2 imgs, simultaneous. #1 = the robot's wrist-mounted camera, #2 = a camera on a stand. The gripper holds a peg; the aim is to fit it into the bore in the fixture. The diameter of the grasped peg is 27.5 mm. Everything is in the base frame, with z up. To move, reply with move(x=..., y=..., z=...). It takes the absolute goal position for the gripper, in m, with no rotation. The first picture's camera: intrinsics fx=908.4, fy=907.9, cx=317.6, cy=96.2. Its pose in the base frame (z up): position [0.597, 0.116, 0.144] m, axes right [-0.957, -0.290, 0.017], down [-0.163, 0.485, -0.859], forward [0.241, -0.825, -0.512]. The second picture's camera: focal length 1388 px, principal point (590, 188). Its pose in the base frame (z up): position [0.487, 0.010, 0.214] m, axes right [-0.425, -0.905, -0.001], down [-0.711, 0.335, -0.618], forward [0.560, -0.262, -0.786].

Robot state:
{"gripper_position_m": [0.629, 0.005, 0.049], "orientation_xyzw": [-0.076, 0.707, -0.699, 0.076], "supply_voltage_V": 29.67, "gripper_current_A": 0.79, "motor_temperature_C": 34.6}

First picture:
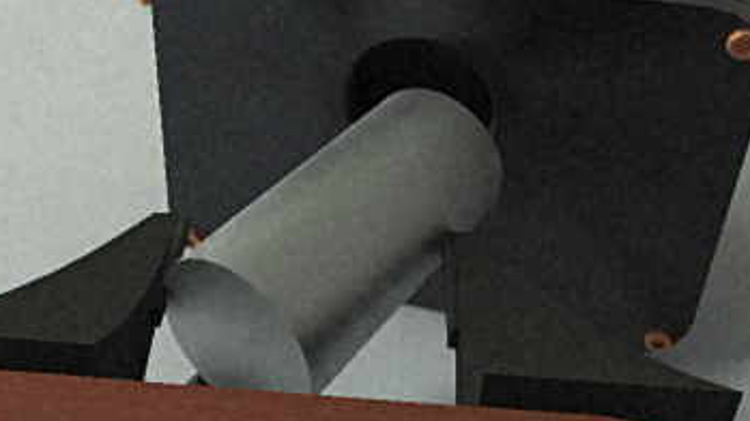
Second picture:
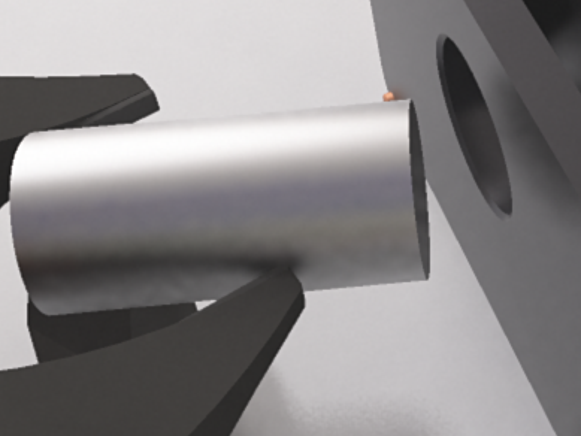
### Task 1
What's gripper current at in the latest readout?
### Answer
0.79 A
